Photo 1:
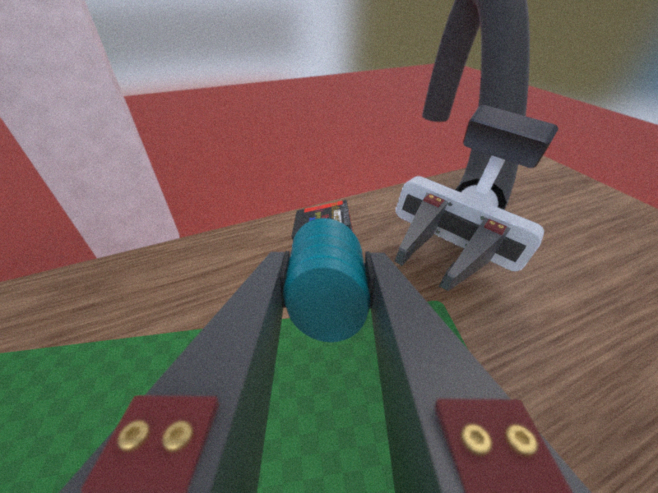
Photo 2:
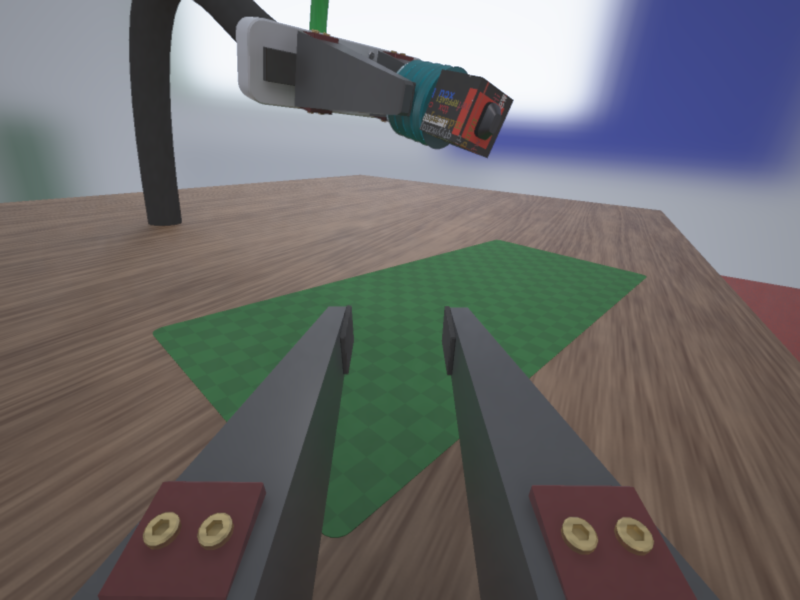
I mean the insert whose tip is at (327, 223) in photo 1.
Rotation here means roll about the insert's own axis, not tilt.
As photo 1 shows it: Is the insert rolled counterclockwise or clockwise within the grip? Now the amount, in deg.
Counterclockwise, 13 deg
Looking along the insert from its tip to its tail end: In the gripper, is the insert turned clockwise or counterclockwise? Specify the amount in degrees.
Clockwise, 13 deg
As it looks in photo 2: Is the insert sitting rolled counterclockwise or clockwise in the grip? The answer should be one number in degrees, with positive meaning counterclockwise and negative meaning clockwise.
-13
